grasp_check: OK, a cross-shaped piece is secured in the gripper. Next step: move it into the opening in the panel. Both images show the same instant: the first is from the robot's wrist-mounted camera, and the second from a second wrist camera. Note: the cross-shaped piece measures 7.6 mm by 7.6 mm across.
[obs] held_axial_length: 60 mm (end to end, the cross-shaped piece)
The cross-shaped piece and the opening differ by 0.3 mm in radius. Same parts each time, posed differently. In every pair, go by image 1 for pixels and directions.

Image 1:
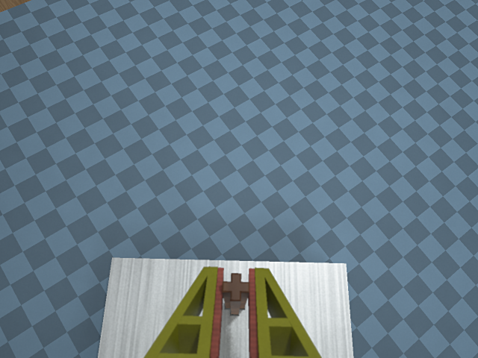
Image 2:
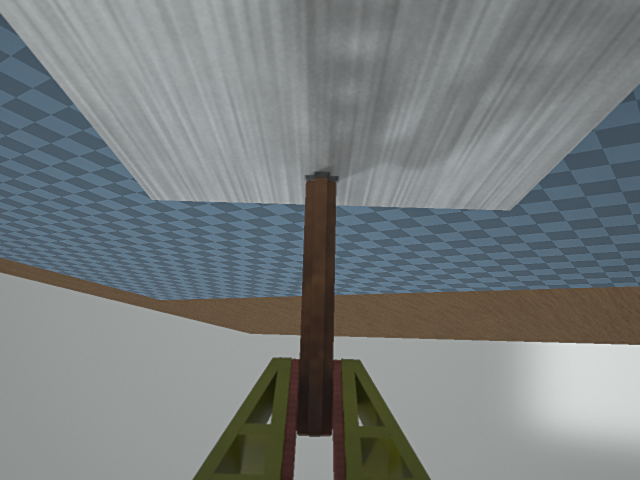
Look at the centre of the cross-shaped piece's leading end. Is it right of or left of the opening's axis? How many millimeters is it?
0.2 mm right
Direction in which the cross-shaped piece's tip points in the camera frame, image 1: [-0.01, 0.38, 0.93]

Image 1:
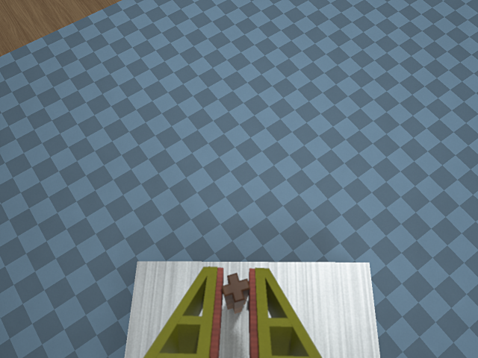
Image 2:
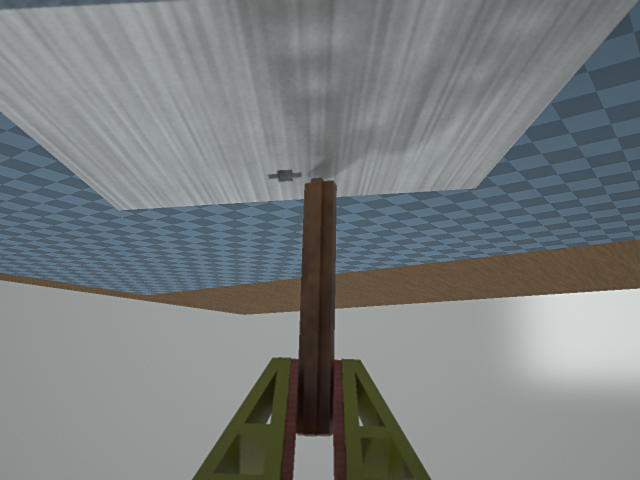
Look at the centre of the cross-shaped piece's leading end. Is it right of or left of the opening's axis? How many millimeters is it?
8.8 mm left
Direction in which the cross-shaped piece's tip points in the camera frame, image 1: [-0.01, 0.37, 0.93]

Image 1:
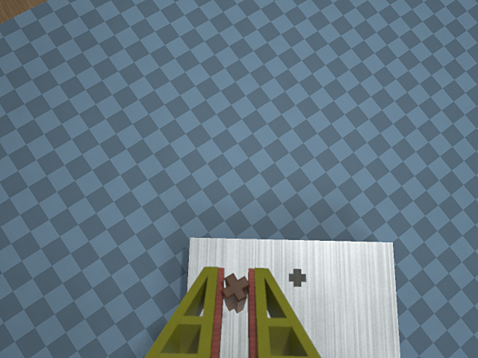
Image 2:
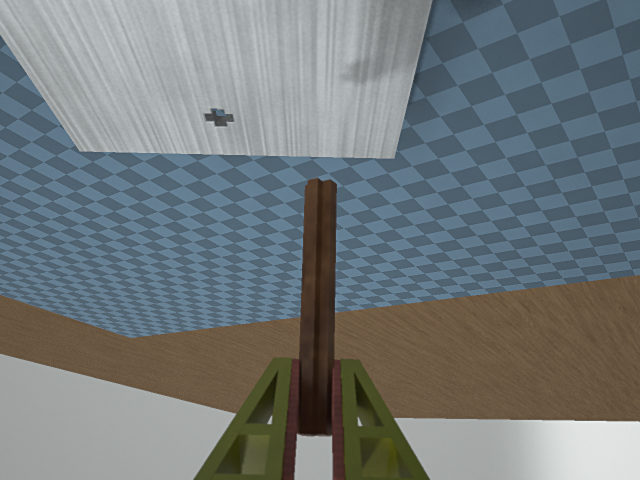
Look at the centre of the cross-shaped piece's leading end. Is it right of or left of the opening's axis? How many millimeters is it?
30.4 mm left
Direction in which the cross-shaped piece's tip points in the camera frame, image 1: [-0.01, 0.37, 0.93]

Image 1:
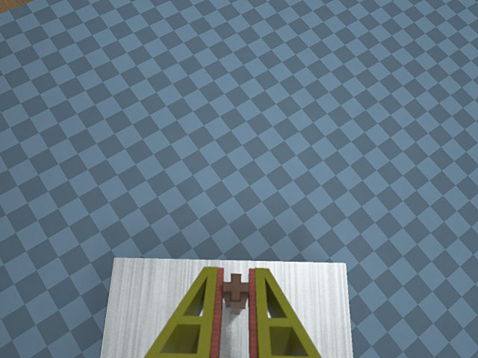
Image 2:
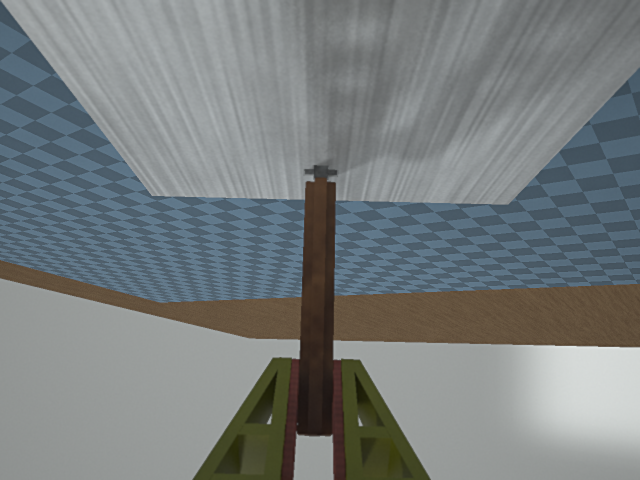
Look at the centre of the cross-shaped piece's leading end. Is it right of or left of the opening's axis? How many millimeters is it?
0.0 mm
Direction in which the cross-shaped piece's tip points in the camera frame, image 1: [-0.01, 0.37, 0.93]

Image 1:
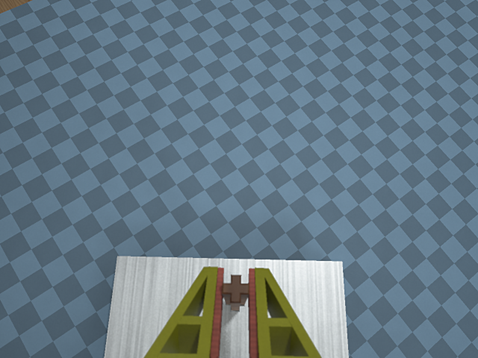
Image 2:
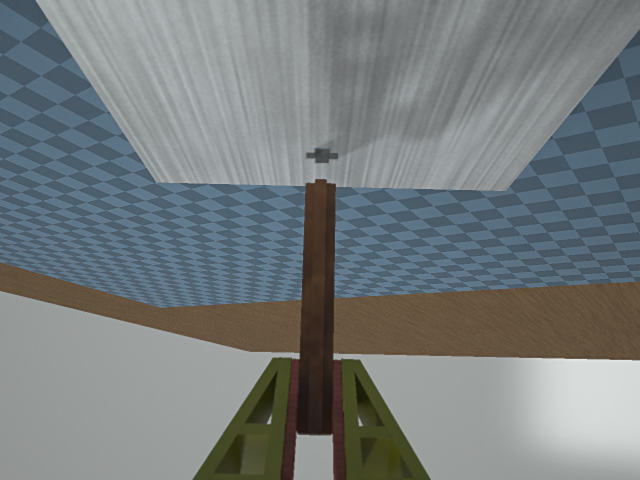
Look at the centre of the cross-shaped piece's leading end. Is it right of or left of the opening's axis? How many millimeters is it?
0.2 mm right
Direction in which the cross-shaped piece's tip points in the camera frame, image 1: [-0.01, 0.35, 0.94]

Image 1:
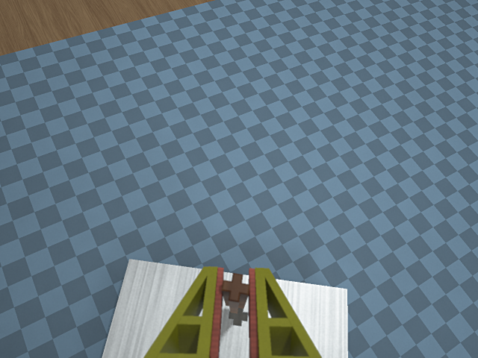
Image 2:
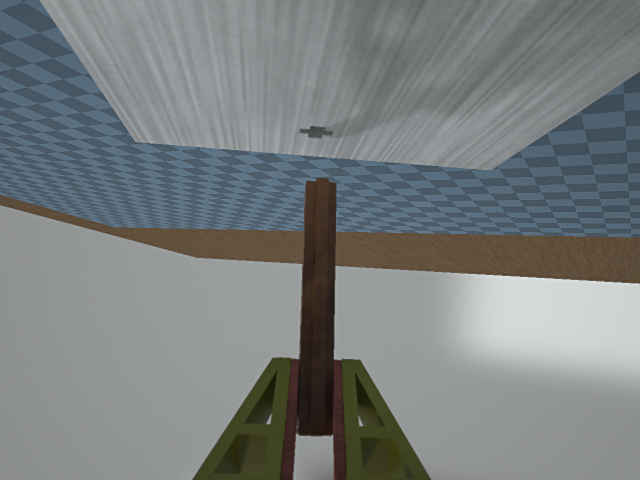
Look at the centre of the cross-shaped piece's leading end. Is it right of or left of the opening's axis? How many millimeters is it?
1.6 mm left
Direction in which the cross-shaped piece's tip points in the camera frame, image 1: [-0.01, 0.37, 0.93]
